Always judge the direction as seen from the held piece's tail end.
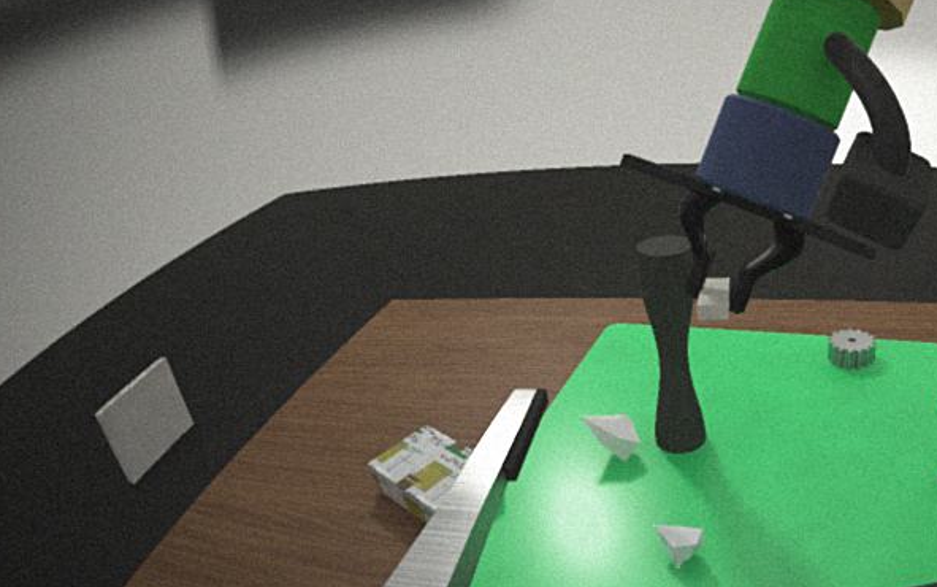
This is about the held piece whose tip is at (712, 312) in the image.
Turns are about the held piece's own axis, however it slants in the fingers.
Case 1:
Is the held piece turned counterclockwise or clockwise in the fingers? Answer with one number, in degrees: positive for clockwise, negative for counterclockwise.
22.5
